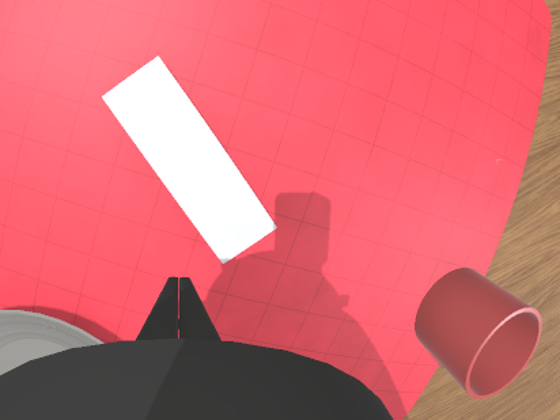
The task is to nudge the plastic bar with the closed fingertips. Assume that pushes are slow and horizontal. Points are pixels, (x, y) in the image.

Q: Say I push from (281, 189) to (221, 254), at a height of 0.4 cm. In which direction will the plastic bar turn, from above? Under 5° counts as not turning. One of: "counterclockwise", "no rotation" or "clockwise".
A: clockwise
